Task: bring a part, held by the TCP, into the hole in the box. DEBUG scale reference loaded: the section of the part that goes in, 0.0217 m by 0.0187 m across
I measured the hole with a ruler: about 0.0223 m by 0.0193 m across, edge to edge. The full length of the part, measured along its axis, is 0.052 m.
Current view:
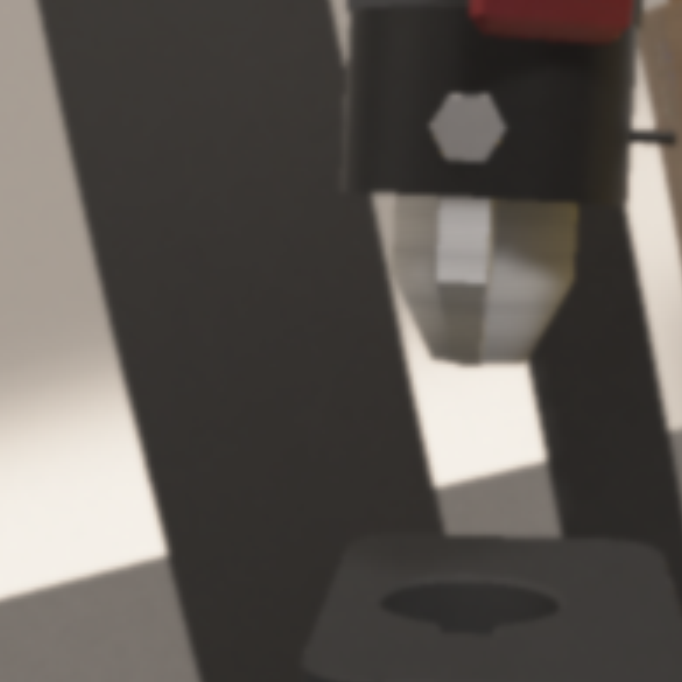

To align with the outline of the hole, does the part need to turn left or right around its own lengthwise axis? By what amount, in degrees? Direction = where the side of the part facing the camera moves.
Right, 8°
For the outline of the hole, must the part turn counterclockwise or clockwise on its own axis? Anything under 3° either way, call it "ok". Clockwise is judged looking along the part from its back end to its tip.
Counterclockwise
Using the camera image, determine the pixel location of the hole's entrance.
(469,598)
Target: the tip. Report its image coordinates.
(477,360)
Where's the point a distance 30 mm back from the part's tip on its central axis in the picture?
(493,72)
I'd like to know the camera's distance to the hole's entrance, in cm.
18.4 cm
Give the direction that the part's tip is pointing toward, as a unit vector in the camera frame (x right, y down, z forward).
[-0.06, 0.96, 0.29]
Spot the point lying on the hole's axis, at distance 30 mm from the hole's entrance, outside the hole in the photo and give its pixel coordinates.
(477,318)
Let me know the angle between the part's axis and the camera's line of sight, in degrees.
84°
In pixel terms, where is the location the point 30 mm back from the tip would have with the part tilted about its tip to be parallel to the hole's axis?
(486,71)
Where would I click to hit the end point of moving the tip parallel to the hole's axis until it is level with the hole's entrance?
(471,598)
